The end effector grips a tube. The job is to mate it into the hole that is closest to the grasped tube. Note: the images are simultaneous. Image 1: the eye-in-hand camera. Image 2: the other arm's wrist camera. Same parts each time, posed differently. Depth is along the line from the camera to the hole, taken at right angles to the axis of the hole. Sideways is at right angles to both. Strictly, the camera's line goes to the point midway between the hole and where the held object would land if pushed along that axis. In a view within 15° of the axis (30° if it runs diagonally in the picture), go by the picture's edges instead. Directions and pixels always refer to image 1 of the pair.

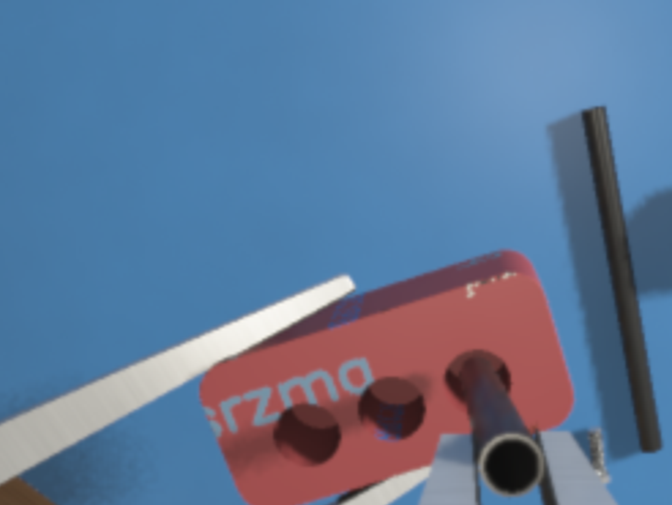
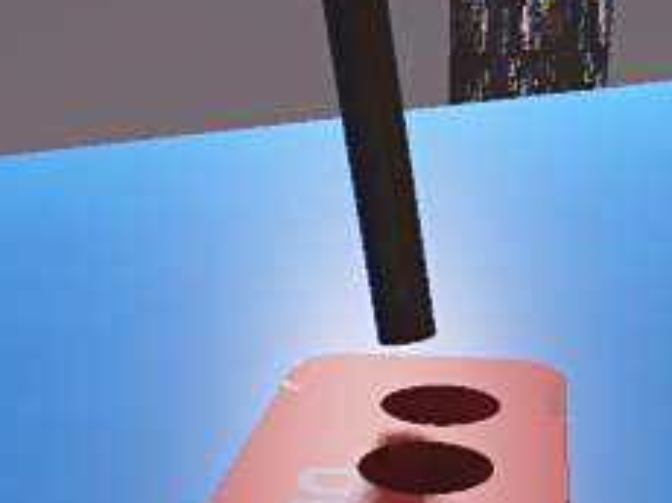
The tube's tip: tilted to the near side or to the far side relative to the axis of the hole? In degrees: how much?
far side, 10°
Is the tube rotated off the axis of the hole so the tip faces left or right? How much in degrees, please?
left, 2°
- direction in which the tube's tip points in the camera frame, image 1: [-0.04, -0.16, 0.99]
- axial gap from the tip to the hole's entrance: 9 mm

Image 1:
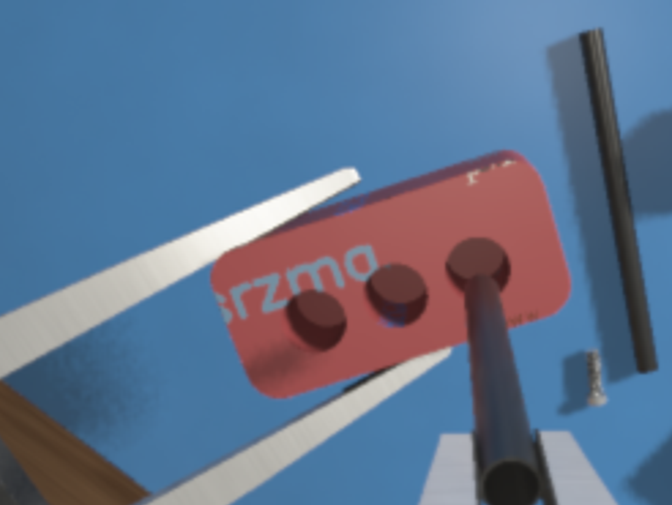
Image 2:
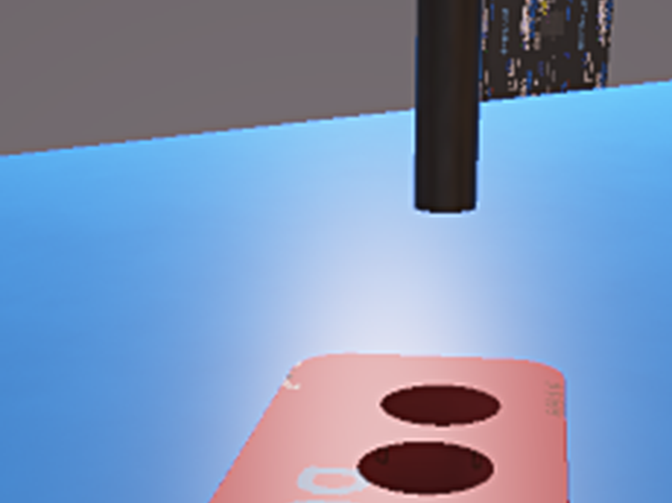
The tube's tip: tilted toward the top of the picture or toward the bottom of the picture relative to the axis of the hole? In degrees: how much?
0°
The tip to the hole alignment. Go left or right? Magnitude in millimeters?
0 mm
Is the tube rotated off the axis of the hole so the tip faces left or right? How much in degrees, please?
0°
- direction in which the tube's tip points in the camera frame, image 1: [-0.03, -0.34, 0.94]
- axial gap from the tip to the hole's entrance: 27 mm

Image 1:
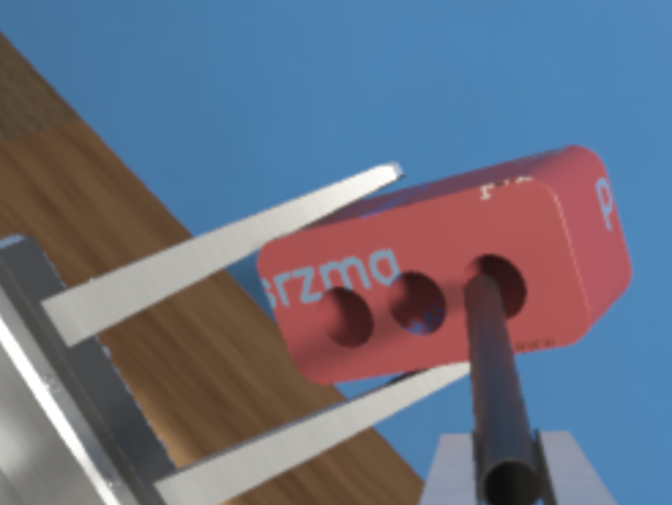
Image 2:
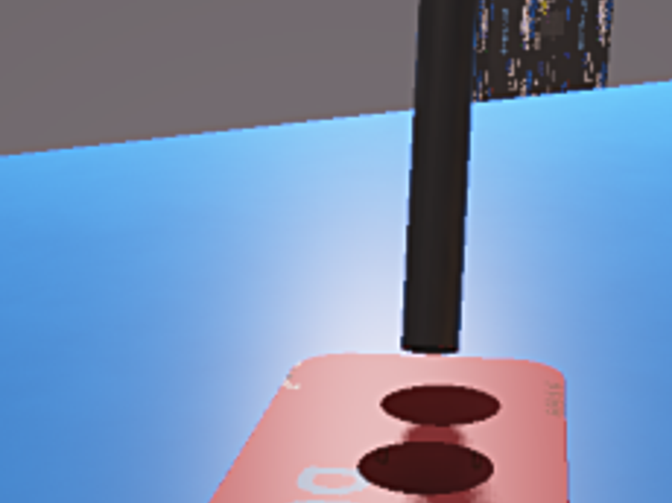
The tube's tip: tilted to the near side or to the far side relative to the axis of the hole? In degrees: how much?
far side, 26°
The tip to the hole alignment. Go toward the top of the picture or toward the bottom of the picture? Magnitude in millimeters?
down, 1 mm
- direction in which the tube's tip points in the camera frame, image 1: [-0.03, -0.34, 0.94]
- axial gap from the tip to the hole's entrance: 8 mm

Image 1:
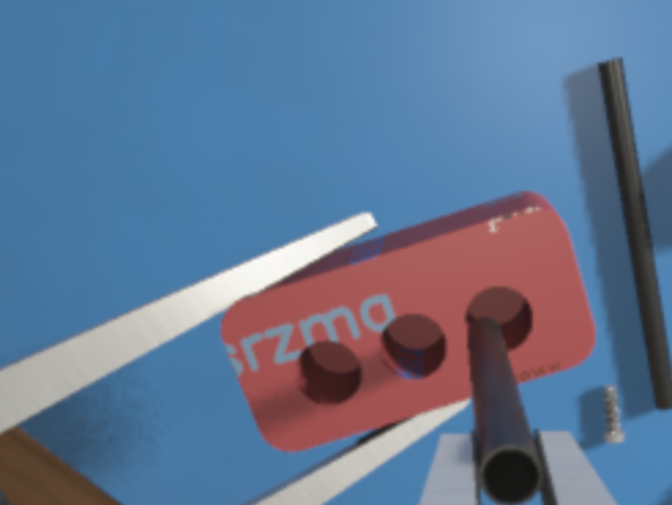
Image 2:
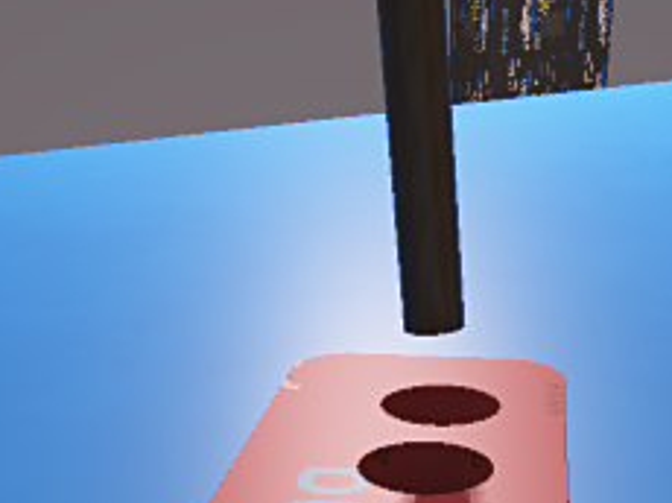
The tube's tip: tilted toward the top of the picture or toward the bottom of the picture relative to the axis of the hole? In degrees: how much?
down, 5°
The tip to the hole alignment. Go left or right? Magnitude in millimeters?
right, 4 mm
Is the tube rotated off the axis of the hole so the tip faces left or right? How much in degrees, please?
0°
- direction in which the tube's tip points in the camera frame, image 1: [-0.02, -0.24, 0.97]
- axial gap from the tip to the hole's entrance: 12 mm
